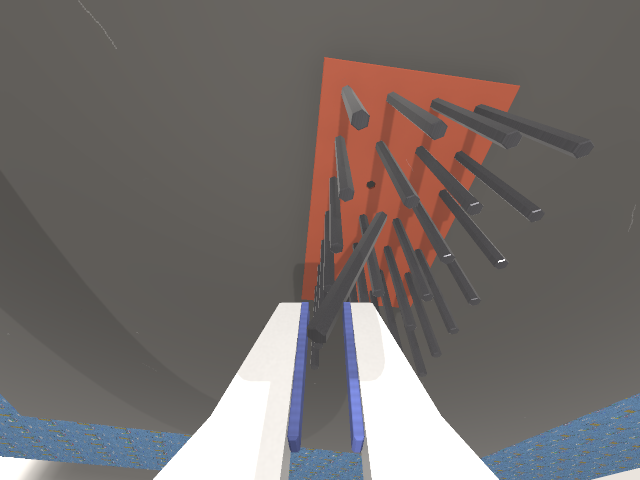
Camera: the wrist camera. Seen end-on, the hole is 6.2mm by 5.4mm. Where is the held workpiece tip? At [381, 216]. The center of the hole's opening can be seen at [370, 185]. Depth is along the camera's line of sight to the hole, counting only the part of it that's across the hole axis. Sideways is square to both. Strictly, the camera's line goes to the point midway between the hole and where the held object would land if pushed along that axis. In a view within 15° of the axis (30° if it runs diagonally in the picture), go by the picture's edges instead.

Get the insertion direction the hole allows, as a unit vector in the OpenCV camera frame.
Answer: [0.01, -0.58, 0.81]
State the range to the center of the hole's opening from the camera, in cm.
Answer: 16.3 cm
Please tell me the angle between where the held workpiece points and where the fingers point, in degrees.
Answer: 23 deg
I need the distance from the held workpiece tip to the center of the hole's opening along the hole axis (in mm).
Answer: 43.3 mm
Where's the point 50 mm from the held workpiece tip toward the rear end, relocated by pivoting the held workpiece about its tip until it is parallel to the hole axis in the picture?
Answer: [409, 299]
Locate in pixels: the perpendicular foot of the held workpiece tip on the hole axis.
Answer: [383, 223]
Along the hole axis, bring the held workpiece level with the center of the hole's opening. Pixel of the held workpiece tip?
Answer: [369, 179]
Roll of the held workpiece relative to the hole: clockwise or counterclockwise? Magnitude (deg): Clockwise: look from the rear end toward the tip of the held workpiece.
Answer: Unclear from this view: somewhere between 18 deg clockwise and 10 deg counterclockwise. A closer look or another angle would help.
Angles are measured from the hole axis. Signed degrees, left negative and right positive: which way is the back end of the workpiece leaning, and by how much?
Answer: -19°
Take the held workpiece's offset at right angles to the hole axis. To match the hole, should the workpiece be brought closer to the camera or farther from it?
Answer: Farther
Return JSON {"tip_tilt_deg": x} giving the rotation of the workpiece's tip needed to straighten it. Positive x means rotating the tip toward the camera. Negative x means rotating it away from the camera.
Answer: {"tip_tilt_deg": 15}
